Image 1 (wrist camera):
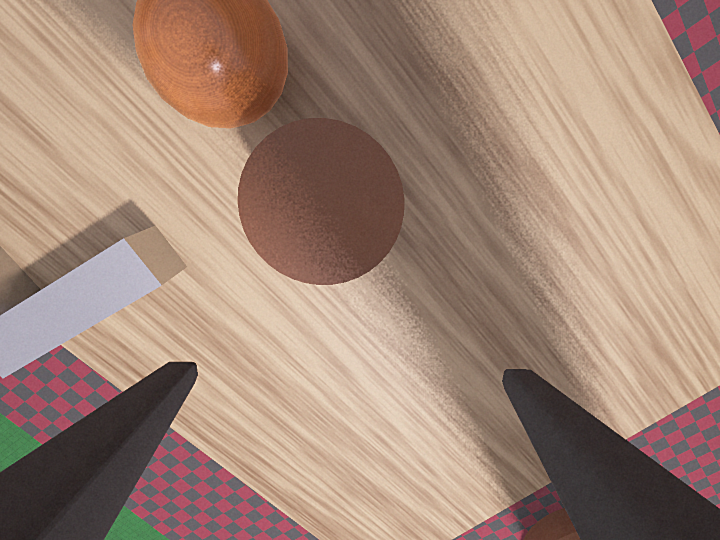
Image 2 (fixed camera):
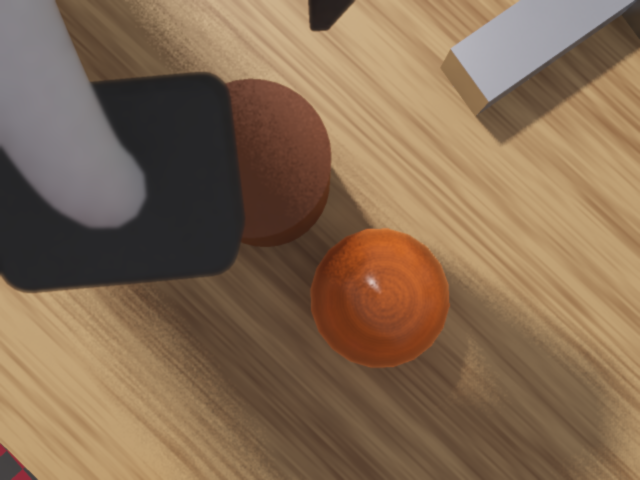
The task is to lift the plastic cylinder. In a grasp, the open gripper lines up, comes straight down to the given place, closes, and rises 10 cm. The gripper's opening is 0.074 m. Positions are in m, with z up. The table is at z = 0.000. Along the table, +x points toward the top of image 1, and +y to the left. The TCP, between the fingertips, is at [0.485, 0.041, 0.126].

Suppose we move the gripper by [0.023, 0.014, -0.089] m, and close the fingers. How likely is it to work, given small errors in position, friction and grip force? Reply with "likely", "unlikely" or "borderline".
likely

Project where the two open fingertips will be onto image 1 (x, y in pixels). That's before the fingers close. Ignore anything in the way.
[242, 210] and [405, 214]

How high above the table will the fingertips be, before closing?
0.037 m
